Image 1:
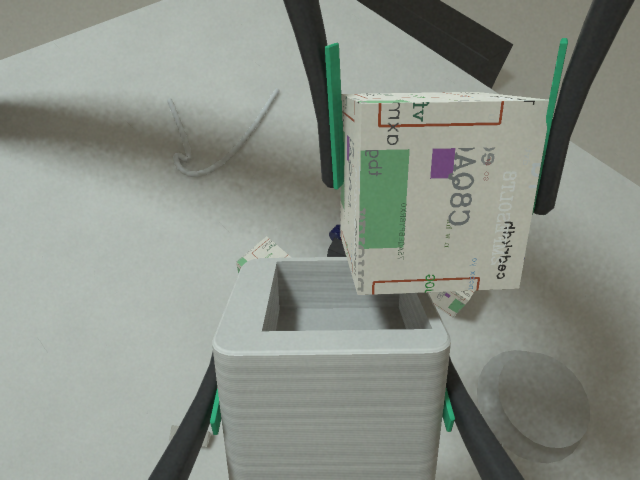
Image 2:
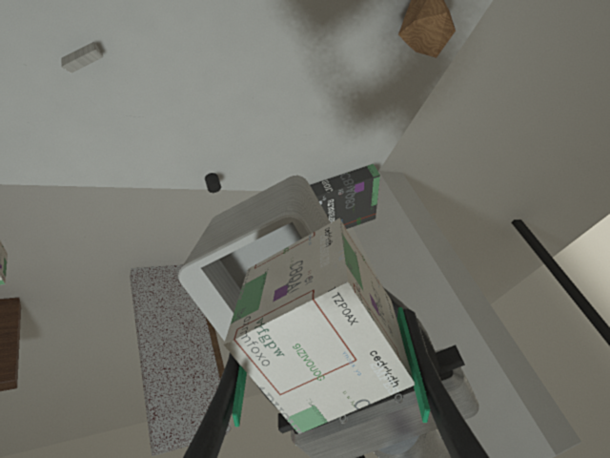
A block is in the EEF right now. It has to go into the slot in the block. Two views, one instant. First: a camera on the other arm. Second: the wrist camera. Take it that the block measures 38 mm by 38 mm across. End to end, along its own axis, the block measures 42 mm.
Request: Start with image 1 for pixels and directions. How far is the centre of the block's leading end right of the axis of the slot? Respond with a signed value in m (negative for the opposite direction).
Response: 0.0202

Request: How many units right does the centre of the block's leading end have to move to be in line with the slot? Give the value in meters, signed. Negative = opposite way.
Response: -0.0202

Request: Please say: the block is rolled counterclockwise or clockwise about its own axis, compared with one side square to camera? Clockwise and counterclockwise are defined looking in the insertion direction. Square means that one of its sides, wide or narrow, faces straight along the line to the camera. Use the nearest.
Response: Counterclockwise

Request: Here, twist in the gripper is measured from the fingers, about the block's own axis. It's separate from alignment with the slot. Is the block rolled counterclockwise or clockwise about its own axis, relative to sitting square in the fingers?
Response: Counterclockwise

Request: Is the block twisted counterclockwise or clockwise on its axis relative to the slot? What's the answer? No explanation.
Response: Counterclockwise
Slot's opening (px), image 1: (342, 289)
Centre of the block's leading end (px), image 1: (417, 258)
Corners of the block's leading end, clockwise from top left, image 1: (340, 236), (460, 232), (519, 288), (357, 295)
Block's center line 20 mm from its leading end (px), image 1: (422, 187)
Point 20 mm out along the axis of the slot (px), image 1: (342, 223)
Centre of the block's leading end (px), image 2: (320, 284)
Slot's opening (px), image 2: (272, 287)
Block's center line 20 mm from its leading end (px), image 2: (320, 316)
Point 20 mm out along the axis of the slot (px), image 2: (266, 317)
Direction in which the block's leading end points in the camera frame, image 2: [0.03, -0.40, 0.92]
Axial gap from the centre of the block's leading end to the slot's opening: 0.0103 m
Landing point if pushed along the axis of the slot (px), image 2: (320, 270)
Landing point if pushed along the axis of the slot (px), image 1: (414, 292)
